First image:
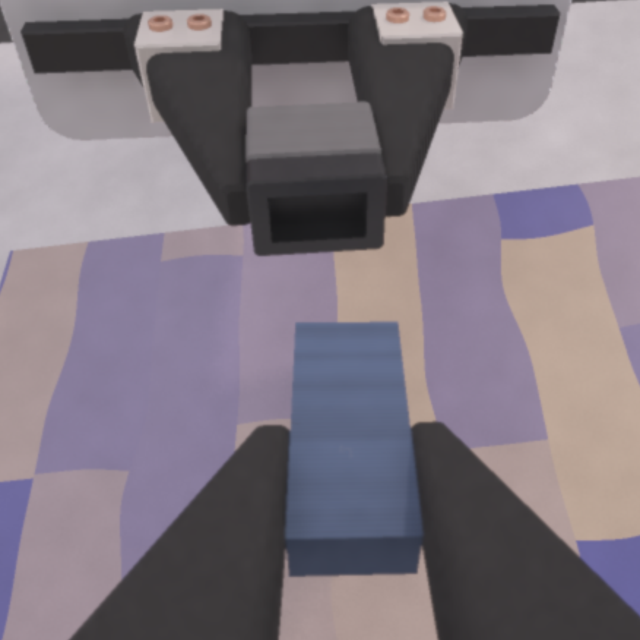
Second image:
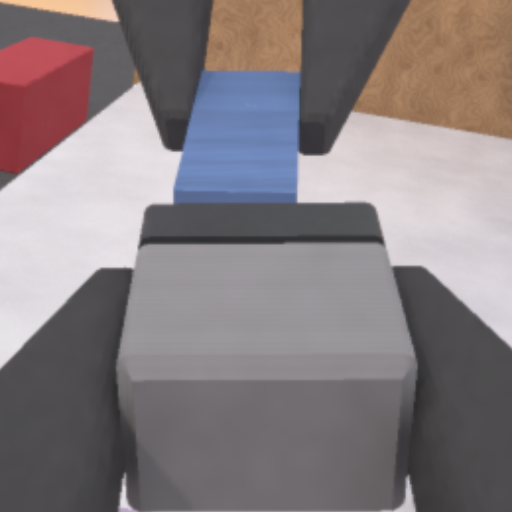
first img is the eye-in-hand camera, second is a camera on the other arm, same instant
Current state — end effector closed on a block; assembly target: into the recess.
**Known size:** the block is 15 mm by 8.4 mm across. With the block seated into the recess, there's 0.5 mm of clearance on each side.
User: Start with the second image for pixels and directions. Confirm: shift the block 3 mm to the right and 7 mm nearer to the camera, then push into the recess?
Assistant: No. Tilt the block's back end 4° to the left and 4° further from the camera, pivoting on its tip. Then make that move, and slide it straight in.
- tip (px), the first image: (346, 342)
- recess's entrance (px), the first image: (318, 218)
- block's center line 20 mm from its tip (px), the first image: (350, 453)
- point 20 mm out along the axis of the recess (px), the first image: (327, 305)
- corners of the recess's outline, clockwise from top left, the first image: (267, 197), (367, 192), (366, 237), (271, 243)
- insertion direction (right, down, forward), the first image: [-0.10, -0.70, 0.71]
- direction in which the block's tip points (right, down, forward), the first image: [-0.03, -0.66, 0.75]
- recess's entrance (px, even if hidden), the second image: (260, 269)
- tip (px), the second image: (235, 220)
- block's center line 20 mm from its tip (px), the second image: (245, 140)
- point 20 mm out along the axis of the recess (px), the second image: (256, 174)
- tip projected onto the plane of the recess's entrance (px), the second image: (234, 327)
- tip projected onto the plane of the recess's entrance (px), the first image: (334, 249)
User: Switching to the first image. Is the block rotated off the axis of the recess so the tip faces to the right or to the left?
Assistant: right
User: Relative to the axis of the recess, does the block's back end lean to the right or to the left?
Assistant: left
